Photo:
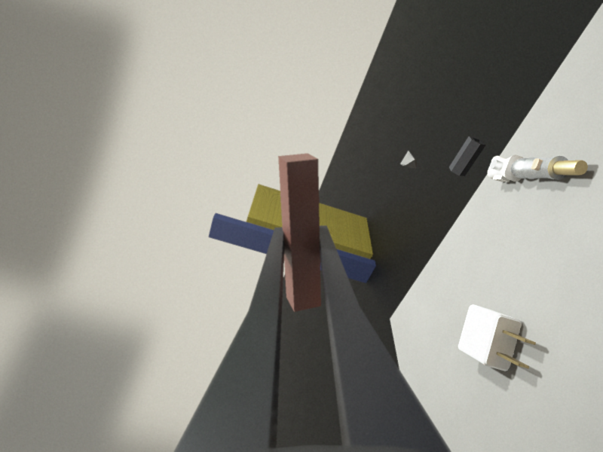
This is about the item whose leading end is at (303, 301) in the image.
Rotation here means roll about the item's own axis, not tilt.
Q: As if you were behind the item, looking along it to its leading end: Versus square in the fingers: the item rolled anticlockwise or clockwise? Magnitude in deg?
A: anticlockwise, 17.0°
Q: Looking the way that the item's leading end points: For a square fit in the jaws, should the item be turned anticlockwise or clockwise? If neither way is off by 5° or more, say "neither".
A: clockwise
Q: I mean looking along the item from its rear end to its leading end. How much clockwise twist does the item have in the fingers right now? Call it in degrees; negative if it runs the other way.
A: -17.0
